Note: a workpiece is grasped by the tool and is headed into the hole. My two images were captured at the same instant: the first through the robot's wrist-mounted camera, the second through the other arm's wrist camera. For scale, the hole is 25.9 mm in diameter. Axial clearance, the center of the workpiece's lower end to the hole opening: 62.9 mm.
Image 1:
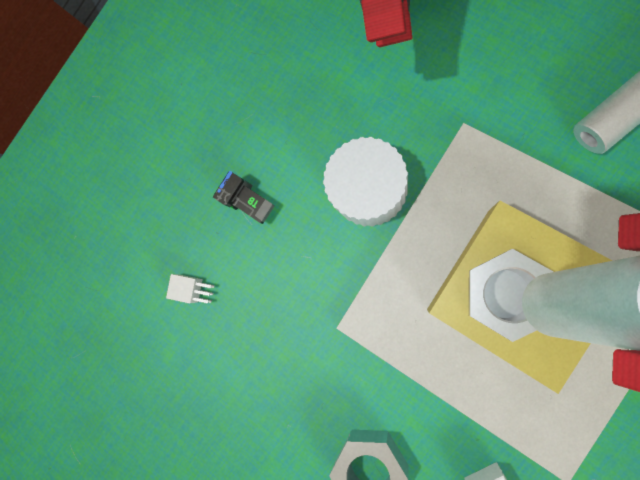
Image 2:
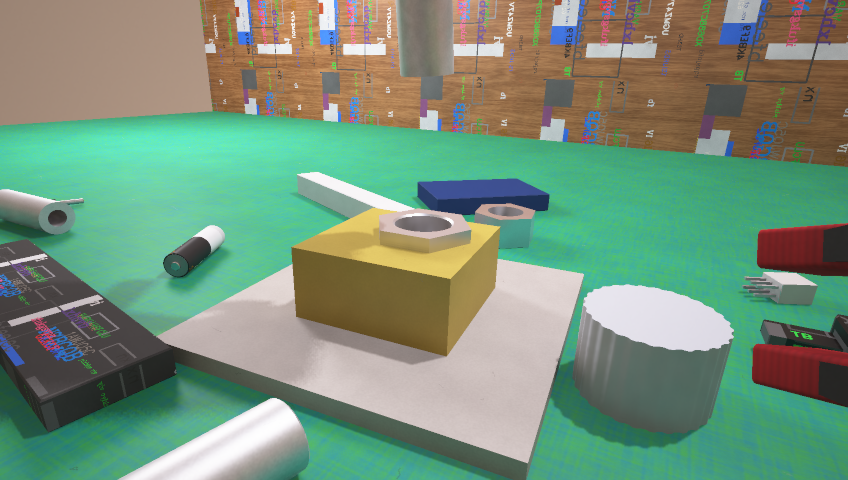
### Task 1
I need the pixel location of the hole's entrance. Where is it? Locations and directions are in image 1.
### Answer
(512, 294)
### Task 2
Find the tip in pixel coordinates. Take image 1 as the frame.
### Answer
(555, 304)
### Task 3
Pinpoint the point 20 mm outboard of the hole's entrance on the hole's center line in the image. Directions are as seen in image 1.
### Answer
(523, 296)
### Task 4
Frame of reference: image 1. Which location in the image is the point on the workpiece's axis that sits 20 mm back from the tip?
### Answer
(583, 304)
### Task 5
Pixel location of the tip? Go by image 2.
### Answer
(427, 74)
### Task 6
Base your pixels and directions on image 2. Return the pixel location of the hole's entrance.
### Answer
(423, 222)
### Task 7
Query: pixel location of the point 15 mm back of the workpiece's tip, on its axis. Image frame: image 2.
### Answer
(425, 34)
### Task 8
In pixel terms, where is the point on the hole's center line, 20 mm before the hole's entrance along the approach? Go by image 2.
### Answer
(424, 178)
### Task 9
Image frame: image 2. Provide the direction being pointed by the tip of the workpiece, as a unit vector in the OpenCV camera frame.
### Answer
[0.05, 0.92, 0.40]
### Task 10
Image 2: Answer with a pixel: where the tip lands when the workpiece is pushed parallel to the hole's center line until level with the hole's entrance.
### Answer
(423, 221)
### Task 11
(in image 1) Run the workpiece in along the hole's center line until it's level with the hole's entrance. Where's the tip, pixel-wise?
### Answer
(512, 297)
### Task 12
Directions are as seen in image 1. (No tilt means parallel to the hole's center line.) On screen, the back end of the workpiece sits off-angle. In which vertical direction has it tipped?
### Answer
Up
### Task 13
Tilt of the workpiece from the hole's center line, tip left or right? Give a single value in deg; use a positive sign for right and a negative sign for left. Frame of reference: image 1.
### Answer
-5
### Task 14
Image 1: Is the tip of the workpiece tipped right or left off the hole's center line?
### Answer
left
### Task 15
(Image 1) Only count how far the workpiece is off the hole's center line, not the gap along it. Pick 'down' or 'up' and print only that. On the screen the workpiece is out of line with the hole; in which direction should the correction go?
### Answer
up
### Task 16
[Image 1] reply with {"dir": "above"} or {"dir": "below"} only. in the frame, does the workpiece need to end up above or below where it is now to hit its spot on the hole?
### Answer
{"dir": "above"}
